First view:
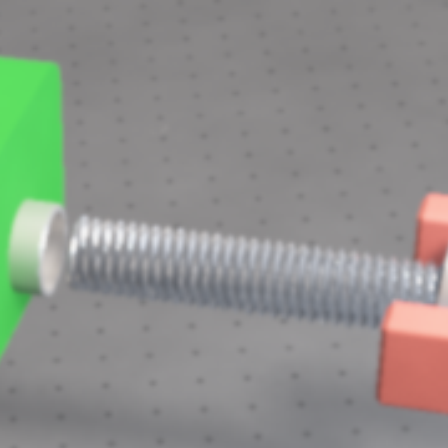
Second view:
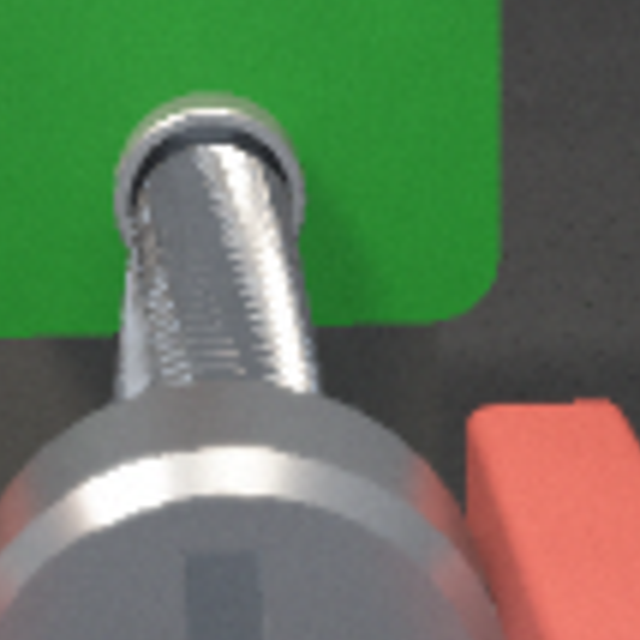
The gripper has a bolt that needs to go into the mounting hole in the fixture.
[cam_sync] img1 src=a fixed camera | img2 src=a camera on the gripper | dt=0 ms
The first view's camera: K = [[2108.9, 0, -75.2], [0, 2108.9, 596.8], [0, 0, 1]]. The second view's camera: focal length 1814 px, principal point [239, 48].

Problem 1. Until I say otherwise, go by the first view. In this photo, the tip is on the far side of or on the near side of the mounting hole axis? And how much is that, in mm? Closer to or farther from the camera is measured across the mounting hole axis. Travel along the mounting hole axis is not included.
0.1 mm to the far side
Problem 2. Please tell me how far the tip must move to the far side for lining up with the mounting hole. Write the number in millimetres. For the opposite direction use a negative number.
-0.1
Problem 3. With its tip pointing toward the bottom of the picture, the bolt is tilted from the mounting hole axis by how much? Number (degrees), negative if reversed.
0
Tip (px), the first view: [76, 253]
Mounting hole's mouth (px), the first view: [54, 250]
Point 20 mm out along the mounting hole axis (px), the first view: [127, 260]
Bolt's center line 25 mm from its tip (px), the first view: [168, 265]
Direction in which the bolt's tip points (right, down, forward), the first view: [-0.94, -0.17, 0.29]
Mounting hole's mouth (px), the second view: [210, 203]
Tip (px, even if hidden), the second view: [212, 218]
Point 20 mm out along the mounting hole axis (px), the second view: [213, 255]
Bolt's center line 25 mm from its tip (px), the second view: [214, 288]
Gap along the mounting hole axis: 6.1 mm
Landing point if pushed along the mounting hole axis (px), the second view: [211, 203]
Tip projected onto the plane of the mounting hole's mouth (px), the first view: [54, 250]
